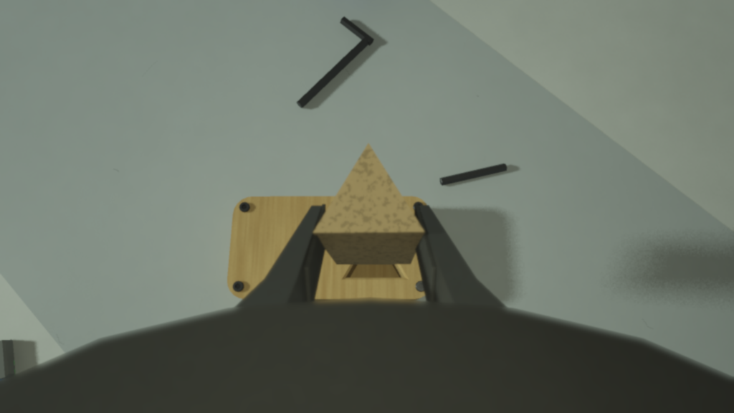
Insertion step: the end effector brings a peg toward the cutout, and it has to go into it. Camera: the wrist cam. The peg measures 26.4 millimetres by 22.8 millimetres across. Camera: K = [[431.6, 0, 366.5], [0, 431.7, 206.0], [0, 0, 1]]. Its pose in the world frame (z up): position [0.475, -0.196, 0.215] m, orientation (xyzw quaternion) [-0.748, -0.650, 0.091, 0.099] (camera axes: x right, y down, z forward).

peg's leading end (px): [373, 243]
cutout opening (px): [375, 260]
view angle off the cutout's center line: 8°
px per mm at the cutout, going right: 2.2
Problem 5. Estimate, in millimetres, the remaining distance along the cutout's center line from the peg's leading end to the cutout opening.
Hard to tell from nearly end-on: probably 31 to 52 mm. A side view would help.
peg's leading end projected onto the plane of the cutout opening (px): [372, 260]
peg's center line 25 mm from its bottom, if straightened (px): [374, 228]
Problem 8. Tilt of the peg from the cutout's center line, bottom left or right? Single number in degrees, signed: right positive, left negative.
2
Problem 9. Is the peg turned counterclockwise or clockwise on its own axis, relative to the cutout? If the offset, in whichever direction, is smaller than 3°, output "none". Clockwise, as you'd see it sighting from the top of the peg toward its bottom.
none
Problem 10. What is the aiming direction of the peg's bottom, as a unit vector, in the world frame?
[0.01, 0.03, -1.00]
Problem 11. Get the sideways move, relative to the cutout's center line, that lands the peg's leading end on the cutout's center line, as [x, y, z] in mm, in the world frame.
[0.2, 1.0, 0.0]
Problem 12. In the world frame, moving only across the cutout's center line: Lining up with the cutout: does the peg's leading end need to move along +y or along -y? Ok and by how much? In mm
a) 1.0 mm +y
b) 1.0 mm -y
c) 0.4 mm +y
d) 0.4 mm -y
a
